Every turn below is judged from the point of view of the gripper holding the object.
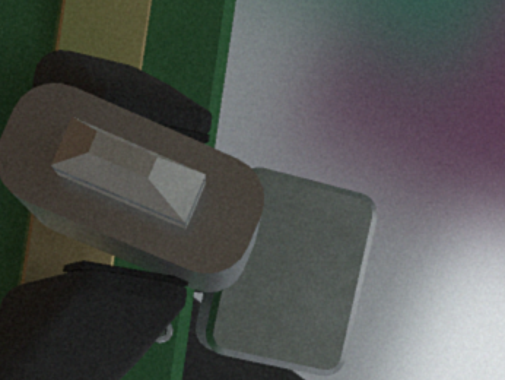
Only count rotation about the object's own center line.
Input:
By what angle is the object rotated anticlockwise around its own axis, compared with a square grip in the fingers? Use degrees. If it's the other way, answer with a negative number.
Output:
14
